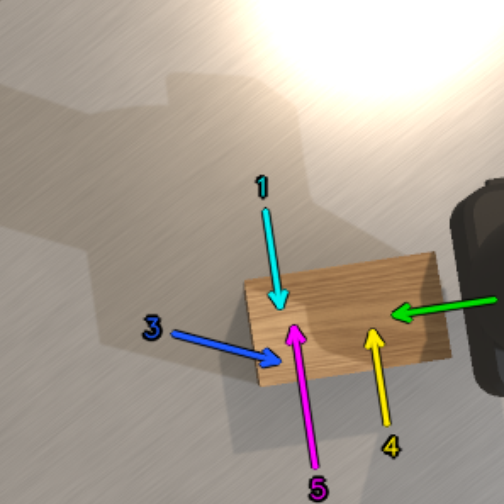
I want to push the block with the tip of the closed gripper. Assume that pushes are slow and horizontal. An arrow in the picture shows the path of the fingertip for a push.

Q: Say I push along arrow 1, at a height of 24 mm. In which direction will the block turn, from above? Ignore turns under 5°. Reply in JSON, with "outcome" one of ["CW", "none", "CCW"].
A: {"outcome": "CCW"}
